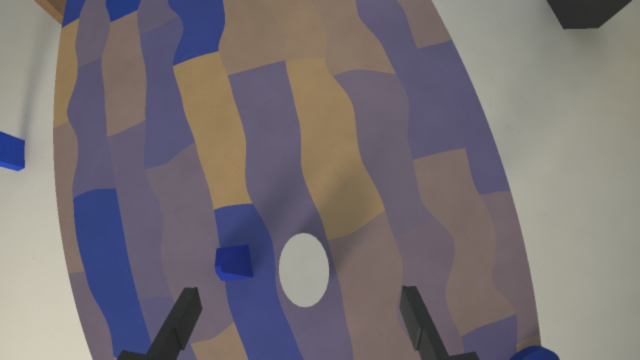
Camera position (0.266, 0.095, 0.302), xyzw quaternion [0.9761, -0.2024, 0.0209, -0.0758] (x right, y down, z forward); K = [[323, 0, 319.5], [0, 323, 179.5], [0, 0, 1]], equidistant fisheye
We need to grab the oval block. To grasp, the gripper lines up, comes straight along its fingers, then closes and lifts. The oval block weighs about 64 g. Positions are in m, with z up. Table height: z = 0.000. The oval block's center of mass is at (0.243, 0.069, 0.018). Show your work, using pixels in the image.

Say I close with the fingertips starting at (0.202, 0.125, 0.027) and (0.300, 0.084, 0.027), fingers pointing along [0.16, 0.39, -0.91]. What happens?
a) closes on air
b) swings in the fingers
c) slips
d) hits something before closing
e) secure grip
Open fingertips: (234, 227) and (358, 225)
Their height above the table: 0.027 m
Way in: clear.
The fingers overlap it by 0.012 m from their tips.
They meet a corner or a slope.
That's too steep for friction to hold.
Answer: c
